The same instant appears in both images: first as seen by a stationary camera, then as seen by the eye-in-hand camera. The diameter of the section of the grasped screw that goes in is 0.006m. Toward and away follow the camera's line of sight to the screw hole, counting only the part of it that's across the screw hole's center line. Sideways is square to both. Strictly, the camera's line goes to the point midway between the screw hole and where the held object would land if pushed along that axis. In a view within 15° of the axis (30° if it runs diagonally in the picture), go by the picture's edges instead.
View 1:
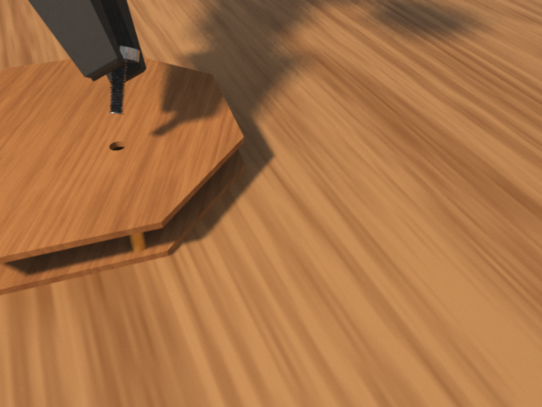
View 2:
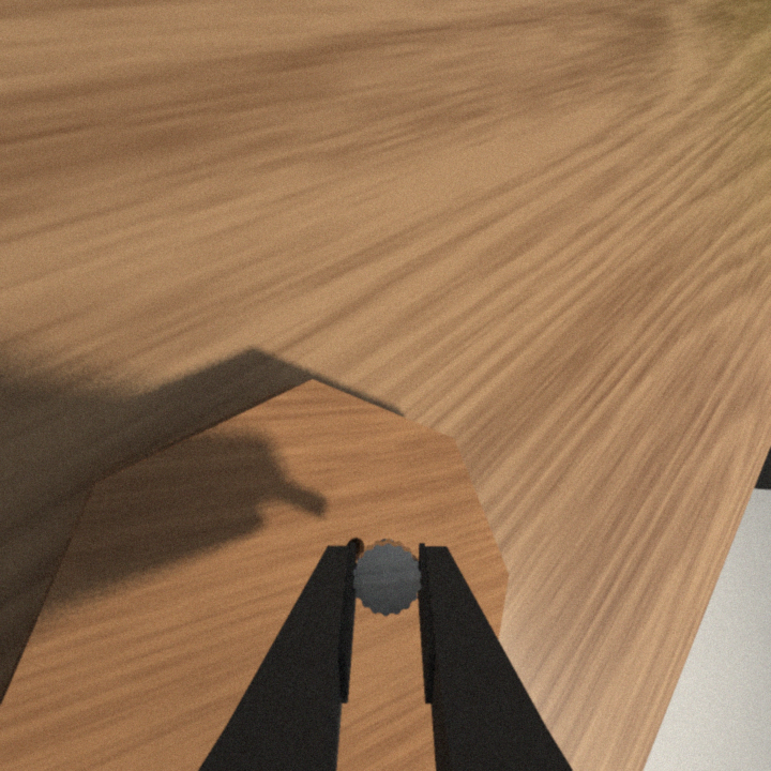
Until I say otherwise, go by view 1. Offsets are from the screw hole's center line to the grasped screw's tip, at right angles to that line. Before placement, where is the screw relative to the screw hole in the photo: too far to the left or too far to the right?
It's too far to the right.

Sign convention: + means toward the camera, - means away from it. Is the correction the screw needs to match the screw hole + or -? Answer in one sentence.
The correction is -.

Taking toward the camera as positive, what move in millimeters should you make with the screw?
-2.0 mm

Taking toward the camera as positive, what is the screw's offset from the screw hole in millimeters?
2.0 mm

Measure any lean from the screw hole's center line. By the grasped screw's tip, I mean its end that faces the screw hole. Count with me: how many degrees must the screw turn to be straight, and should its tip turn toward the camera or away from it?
31 degrees, away from the camera.

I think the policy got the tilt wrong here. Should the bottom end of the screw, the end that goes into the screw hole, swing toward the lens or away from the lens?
away

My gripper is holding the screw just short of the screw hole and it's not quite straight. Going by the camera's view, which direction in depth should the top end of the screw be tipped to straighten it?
Toward the camera

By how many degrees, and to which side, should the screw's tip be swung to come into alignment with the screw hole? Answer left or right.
16 degrees, right
